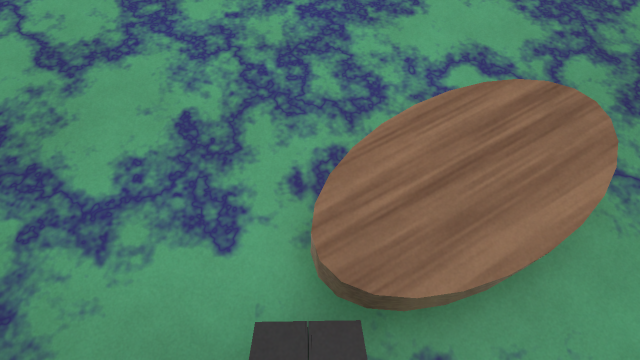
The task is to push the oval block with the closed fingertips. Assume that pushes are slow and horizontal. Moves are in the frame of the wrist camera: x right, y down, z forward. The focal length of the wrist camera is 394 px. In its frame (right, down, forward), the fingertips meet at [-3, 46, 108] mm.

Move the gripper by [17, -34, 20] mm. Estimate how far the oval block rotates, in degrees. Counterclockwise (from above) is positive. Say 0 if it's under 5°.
-12
